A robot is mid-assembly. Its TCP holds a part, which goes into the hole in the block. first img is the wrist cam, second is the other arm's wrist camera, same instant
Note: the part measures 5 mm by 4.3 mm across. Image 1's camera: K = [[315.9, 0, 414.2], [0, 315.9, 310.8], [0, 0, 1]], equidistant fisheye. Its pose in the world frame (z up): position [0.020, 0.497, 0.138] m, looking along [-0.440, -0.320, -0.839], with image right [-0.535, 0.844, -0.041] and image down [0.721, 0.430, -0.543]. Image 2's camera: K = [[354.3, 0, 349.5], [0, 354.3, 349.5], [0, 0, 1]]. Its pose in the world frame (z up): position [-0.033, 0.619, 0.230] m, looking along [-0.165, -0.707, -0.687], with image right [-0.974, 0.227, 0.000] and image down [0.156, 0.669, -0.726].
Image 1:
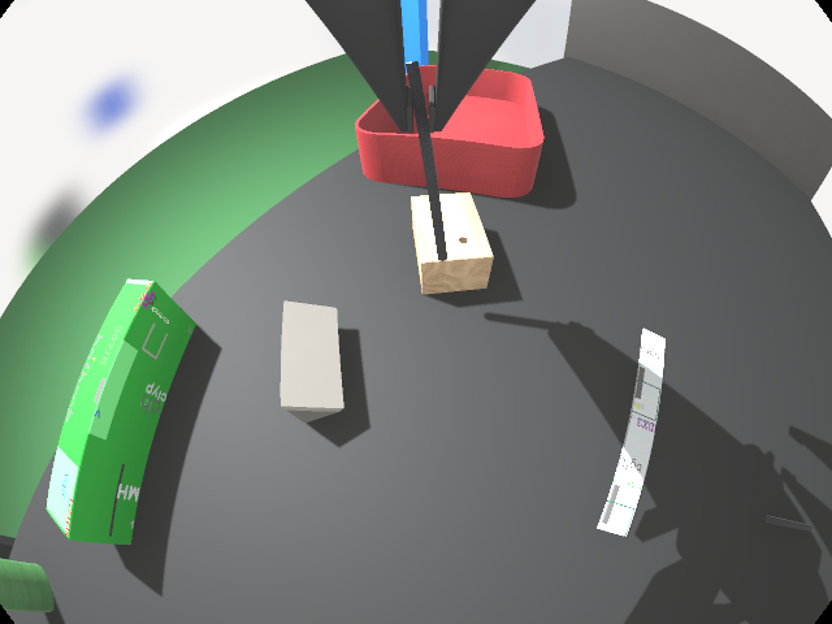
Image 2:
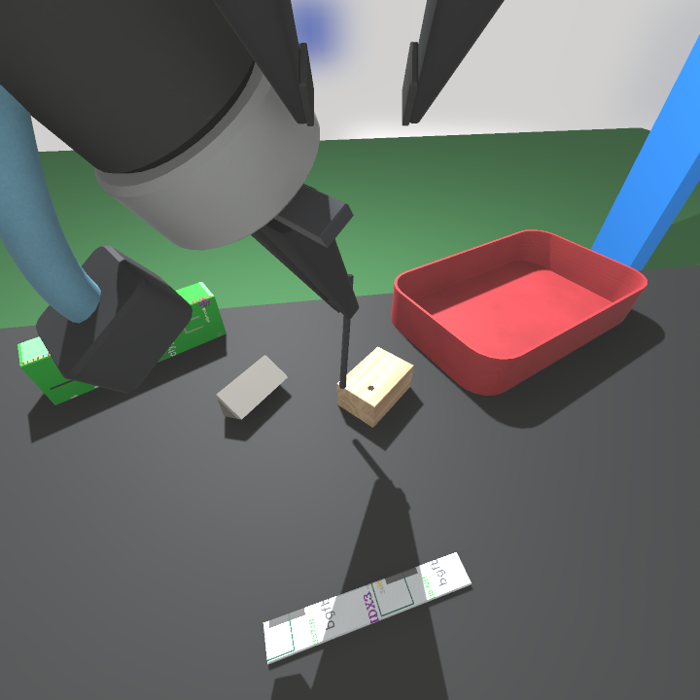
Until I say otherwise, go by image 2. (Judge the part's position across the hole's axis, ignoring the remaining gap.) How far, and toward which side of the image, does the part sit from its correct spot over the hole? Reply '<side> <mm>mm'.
left 21mm
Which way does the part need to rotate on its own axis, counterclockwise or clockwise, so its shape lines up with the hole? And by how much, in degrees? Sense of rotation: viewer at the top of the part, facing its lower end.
Can't tell exactly from this view: somewhere between 9 deg clockwise and 26 deg counterclockwise. I'd look again from closer, or from another side.
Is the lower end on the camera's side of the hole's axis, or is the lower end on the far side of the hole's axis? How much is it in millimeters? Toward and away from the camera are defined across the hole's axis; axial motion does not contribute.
5 mm to the camera's side
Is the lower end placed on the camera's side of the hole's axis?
Yes
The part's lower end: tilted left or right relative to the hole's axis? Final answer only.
Left
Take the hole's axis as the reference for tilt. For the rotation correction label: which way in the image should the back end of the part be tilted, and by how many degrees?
Left, 3°
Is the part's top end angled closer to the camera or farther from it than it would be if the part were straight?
It's angled farther from the camera.
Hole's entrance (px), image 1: [463, 240]
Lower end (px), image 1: [442, 258]
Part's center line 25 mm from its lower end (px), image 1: [436, 209]
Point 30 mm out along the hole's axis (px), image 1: [468, 192]
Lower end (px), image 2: [342, 387]
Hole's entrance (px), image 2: [370, 388]
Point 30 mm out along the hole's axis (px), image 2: [372, 359]
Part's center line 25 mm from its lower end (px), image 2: [344, 358]
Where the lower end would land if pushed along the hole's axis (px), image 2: [342, 393]
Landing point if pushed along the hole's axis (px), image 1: [442, 267]
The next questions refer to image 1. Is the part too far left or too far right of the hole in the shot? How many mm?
Left, 9 mm
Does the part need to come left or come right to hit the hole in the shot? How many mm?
Right, 9 mm
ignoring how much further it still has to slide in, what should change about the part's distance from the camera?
make it farther
